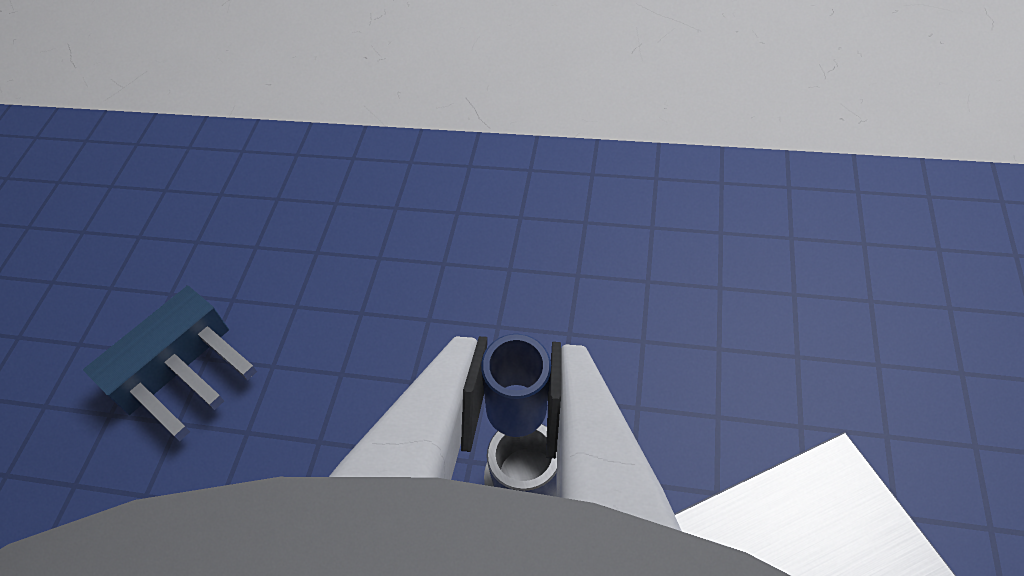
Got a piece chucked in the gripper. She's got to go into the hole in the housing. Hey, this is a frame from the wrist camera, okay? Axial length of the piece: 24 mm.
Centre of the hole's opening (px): (523, 453)
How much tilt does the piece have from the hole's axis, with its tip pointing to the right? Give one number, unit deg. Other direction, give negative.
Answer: -3
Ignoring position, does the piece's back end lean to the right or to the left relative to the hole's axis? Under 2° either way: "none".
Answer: Right
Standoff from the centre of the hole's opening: 24.5 mm
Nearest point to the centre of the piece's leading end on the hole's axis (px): (516, 406)
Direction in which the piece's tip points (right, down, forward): [0.01, 0.46, 0.89]
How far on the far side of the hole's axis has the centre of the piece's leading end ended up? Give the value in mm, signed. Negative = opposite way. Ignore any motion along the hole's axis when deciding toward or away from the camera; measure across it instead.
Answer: -0.2
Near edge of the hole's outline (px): (528, 480)
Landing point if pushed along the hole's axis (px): (523, 454)
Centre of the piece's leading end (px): (516, 407)
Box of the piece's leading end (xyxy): [485, 378, 546, 436]
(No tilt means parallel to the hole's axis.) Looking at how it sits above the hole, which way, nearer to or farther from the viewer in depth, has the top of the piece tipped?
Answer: Toward the viewer
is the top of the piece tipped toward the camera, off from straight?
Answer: yes
